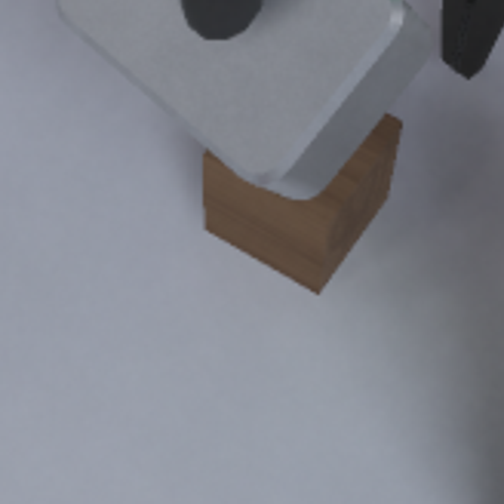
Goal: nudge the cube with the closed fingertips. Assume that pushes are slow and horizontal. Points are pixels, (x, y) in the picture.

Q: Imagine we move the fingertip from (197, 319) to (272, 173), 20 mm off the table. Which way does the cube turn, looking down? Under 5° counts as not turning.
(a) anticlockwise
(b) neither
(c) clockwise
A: c
